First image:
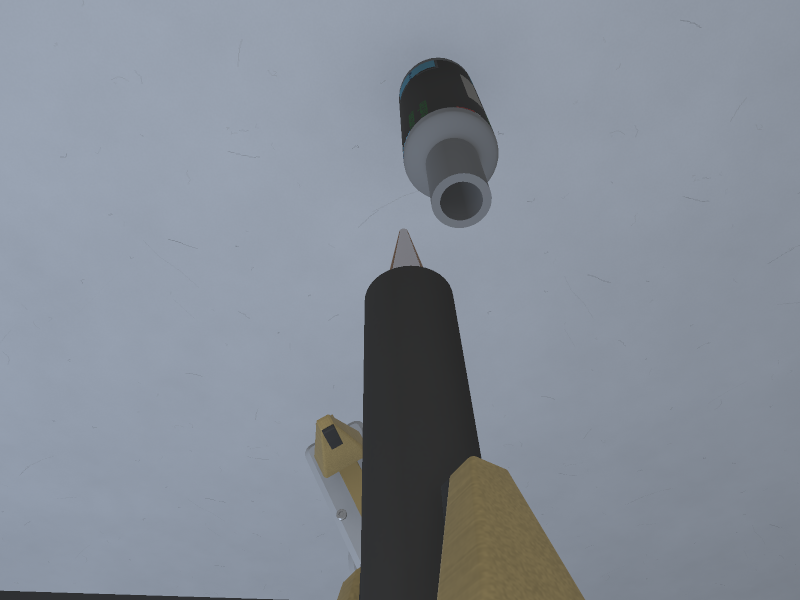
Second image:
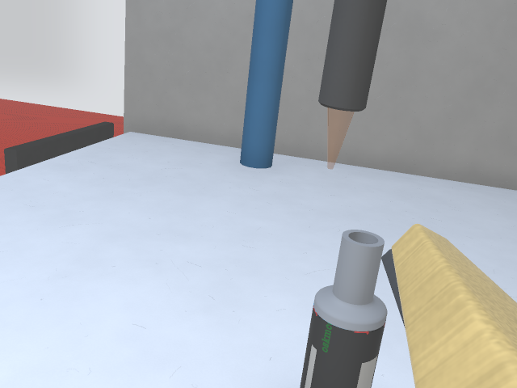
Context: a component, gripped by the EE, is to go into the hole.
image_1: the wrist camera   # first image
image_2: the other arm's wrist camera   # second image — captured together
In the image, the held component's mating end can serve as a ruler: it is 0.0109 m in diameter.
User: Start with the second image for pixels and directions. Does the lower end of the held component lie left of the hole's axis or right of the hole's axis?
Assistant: left
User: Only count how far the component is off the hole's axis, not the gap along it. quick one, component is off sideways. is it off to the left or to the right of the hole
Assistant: to the left
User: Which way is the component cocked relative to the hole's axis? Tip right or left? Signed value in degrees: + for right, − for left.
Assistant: -1.2
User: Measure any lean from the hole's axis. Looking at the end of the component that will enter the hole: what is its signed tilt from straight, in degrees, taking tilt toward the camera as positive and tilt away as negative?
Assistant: -2.8°
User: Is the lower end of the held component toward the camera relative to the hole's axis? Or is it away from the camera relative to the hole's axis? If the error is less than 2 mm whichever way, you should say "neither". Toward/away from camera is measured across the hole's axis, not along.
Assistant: away
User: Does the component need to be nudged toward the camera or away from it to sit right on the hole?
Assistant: Toward it
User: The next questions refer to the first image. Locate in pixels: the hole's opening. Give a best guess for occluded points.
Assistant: (461, 201)
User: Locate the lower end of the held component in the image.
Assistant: (403, 232)
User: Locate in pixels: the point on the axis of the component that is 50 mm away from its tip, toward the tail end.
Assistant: (415, 385)
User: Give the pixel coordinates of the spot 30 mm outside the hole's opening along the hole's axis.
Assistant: (474, 257)
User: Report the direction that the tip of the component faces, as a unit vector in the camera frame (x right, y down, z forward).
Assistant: [-0.04, -0.64, 0.77]
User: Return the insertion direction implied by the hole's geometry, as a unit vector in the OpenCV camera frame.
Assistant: [-0.02, -0.60, 0.80]
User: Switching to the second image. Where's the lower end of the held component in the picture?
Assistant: (330, 168)
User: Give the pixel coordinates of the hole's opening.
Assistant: (363, 237)
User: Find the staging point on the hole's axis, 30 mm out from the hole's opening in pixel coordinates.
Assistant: (376, 168)
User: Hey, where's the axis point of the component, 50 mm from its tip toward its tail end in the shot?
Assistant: (353, 41)
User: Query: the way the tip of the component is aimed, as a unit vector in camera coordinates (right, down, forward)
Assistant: [-0.11, 0.93, 0.36]
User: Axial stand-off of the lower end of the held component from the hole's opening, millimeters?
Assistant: 26.3 mm
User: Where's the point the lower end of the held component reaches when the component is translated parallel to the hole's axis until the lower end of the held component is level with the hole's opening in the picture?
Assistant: (320, 227)
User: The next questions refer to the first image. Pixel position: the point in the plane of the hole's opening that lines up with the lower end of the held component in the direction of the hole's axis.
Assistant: (400, 185)
